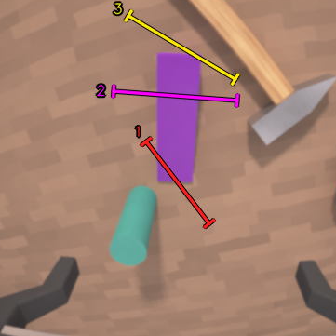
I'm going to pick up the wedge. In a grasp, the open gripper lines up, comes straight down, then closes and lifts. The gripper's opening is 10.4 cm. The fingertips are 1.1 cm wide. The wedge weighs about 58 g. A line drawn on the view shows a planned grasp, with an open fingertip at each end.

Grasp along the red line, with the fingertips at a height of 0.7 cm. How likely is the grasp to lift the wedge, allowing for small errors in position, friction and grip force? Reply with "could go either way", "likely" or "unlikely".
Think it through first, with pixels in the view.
Open fingertips: [146, 141] and [209, 223]
Way in: clear.
The fingers overlap it by 0.4 cm from their tips.
They only catch its edge, so the first finger pushes it aside.
Answer: unlikely
